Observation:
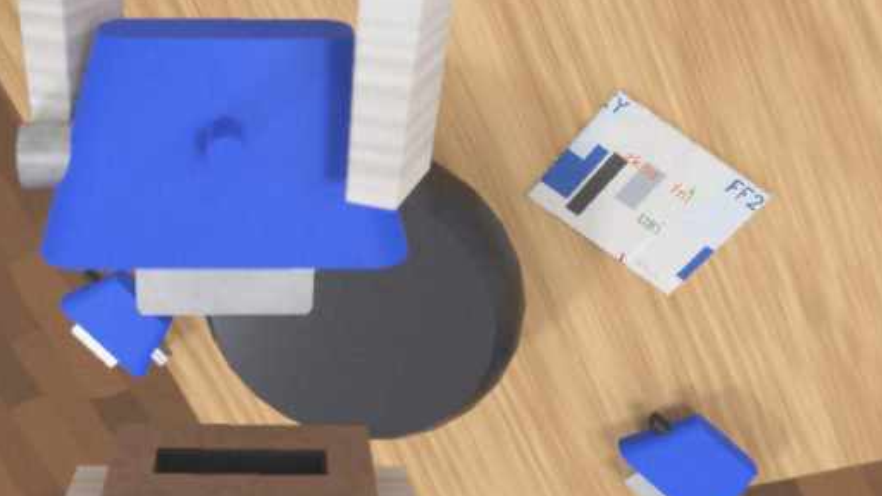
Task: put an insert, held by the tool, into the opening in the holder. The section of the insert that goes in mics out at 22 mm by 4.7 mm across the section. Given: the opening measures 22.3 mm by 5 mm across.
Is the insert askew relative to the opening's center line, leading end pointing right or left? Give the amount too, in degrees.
Left, 1°

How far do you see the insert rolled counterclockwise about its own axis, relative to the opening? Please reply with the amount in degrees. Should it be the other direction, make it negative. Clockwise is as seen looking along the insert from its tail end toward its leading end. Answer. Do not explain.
3

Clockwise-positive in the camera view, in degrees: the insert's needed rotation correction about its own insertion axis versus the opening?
3°

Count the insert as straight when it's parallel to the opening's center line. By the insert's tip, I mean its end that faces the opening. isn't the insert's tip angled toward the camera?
no

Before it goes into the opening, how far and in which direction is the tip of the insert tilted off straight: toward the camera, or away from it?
2° away from the camera

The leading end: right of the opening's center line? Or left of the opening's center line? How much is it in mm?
Left, 2.0 mm

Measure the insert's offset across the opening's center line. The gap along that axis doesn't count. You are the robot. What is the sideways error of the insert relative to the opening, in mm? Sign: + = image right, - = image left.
-2.0 mm

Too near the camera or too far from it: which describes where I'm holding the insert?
Too far from it.

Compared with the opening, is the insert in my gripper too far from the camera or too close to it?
It's too far from the camera.

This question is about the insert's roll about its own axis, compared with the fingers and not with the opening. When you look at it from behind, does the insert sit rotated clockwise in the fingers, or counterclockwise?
counterclockwise

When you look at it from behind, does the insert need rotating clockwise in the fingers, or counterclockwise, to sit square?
clockwise
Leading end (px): [224, 306]
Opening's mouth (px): [240, 461]
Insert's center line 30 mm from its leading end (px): [225, 78]
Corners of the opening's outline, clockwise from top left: [160, 449], [322, 451], [324, 473], [157, 471]
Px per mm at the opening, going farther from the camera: 4.3
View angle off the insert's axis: 61°
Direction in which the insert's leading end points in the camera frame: [-0.01, 0.89, 0.45]
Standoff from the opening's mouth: 22.9 mm
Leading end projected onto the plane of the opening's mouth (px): [226, 455]
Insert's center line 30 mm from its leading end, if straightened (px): [222, 75]
